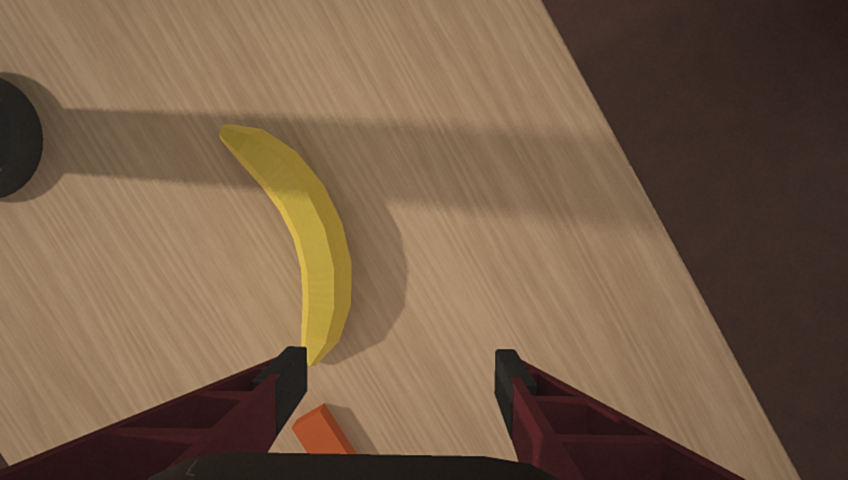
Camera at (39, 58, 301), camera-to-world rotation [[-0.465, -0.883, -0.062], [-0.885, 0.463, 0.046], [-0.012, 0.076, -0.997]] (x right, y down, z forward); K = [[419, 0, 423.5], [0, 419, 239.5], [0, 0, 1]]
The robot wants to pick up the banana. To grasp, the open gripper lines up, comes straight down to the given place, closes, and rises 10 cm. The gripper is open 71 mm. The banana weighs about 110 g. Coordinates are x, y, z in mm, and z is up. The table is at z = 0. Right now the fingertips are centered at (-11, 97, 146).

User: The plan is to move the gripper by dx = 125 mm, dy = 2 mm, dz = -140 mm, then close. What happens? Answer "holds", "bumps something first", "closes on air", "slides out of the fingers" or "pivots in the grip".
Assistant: bumps something first

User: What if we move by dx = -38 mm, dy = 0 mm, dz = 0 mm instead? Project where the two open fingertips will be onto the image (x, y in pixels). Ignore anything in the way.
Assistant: (355, 454) and (539, 457)

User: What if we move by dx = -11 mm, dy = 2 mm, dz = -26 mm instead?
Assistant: (333, 369) and (492, 372)

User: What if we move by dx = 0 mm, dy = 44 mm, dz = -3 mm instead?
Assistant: (211, 416) and (392, 419)

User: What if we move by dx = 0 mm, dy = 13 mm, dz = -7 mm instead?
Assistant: (284, 377) and (463, 379)
